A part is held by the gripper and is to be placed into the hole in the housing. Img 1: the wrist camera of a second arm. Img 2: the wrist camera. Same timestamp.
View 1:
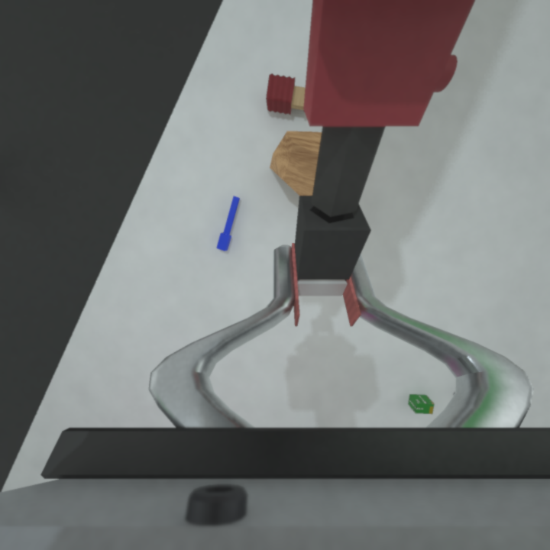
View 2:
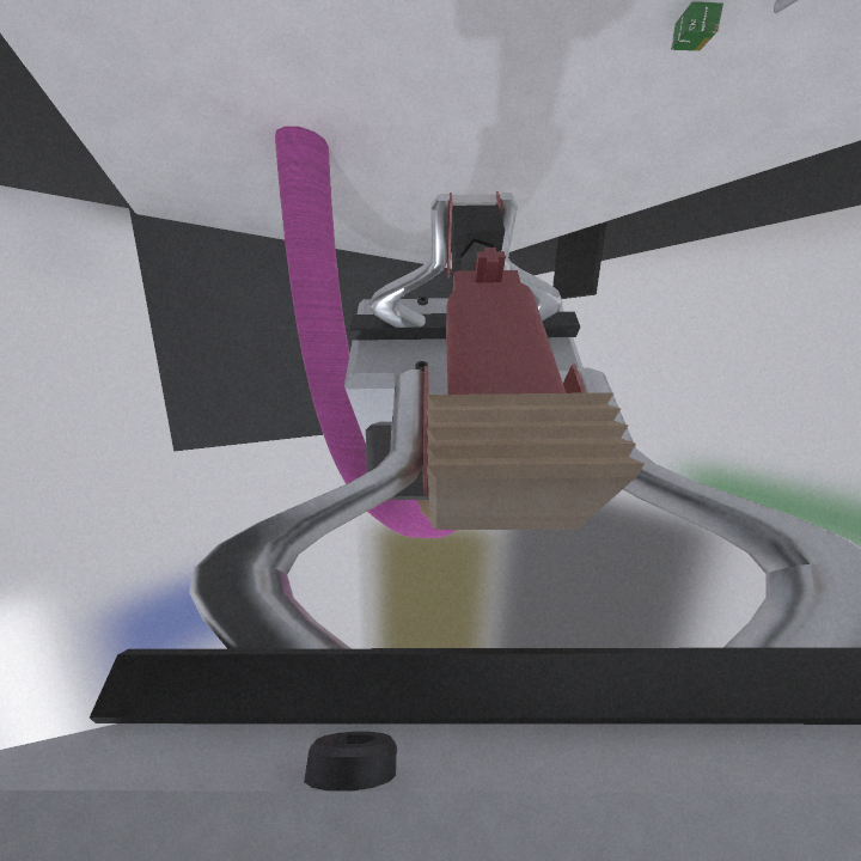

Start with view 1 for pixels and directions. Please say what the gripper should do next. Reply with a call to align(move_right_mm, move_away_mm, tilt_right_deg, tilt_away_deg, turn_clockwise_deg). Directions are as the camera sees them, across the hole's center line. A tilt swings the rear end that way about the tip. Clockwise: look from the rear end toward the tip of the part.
align(0.0, 0.0, 0, 0, 0)
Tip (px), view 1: (333, 204)
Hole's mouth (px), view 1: (332, 210)
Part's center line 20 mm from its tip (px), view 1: (367, 67)
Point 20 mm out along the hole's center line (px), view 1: (363, 81)
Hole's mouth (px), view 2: (477, 255)
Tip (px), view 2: (478, 258)
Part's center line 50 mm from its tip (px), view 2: (501, 399)
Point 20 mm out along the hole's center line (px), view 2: (484, 298)
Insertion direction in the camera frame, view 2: [0.00, -0.82, 0.57]
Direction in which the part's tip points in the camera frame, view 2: [0.00, -0.82, 0.57]
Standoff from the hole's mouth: 1.3 mm
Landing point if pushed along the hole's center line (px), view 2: (477, 255)
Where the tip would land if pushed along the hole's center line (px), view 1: (332, 210)

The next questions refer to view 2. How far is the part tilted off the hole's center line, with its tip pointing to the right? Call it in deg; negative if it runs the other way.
0

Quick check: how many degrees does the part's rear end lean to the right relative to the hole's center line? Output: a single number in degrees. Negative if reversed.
0
